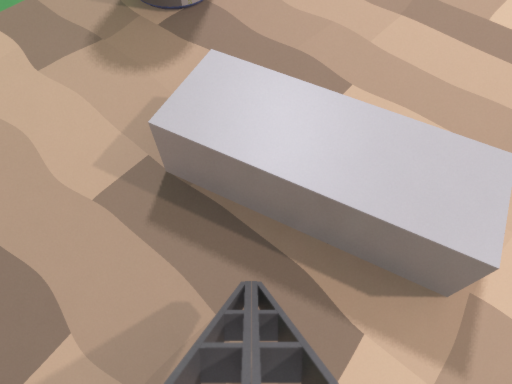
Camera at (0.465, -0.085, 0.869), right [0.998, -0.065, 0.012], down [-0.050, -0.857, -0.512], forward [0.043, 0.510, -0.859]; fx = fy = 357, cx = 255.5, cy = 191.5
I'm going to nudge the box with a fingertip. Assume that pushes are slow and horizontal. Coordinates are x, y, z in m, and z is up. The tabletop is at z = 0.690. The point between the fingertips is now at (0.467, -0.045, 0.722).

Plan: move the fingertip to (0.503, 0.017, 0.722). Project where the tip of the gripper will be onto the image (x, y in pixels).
(314, 163)

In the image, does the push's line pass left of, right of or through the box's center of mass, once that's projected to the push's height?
Through it

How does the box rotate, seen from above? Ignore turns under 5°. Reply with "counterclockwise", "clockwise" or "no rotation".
no rotation
